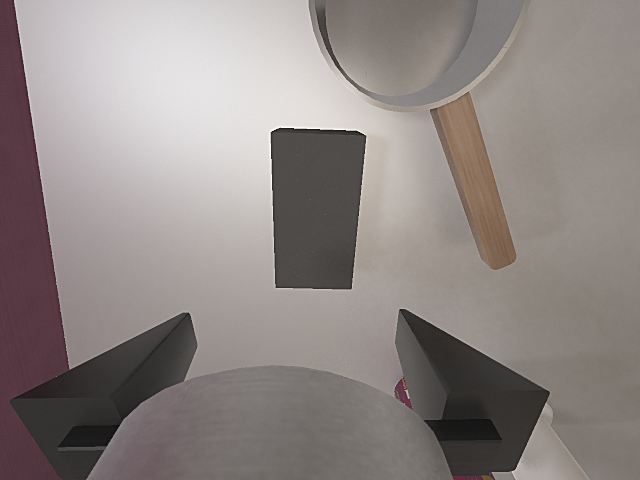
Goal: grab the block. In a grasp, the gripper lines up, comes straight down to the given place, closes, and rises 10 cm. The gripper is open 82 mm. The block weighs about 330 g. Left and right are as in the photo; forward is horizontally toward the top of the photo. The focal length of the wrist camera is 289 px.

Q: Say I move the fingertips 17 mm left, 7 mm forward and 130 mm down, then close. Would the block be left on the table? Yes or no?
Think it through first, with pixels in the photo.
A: Open fingertips: (234, 209) and (336, 208)
Their height above the table: 27 mm
Way in: a finger hits the block at (338, 208).
Answer: Yes
